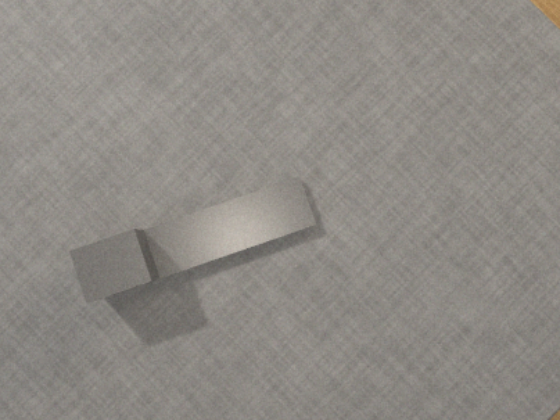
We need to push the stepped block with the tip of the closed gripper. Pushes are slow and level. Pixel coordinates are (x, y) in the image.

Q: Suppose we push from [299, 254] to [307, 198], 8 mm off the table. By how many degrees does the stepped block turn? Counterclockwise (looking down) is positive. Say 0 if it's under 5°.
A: 11

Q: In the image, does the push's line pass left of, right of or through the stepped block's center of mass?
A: Right of it

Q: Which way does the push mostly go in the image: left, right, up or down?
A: up
